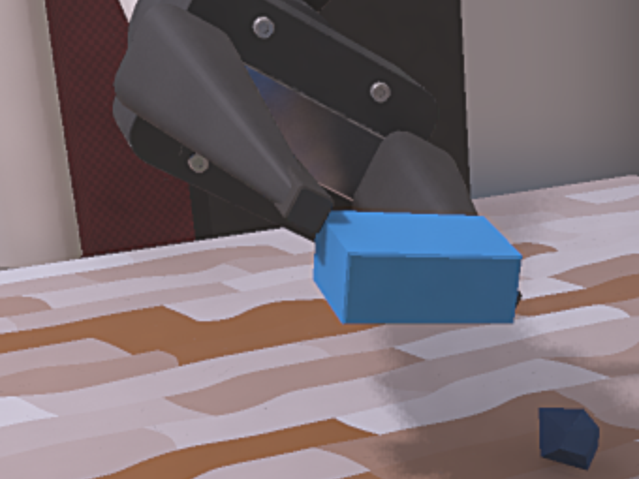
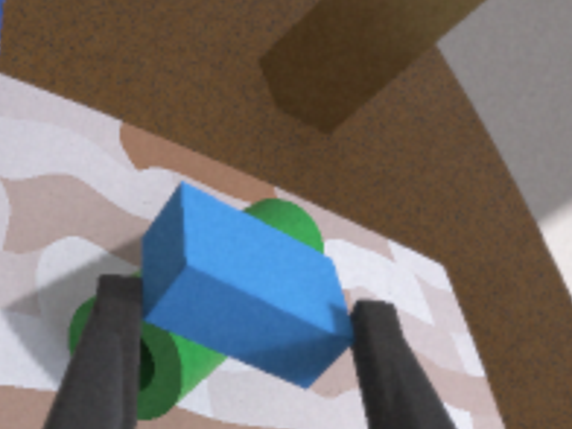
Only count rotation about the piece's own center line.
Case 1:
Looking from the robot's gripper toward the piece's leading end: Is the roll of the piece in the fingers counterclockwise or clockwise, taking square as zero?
clockwise
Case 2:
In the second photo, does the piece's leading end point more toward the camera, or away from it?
away
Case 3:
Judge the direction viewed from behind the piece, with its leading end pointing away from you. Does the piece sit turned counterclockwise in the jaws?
no
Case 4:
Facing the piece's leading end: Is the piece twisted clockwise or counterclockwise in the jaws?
counterclockwise
